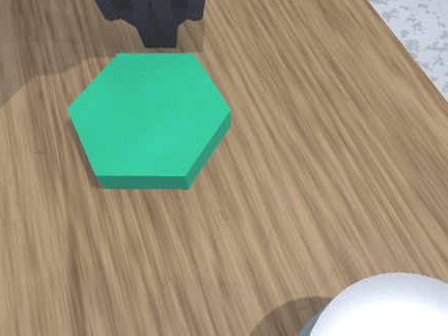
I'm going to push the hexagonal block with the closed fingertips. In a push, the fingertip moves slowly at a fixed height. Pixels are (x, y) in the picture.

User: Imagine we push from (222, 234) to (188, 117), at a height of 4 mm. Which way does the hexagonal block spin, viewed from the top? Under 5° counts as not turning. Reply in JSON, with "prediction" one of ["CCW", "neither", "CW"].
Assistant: {"prediction": "CCW"}
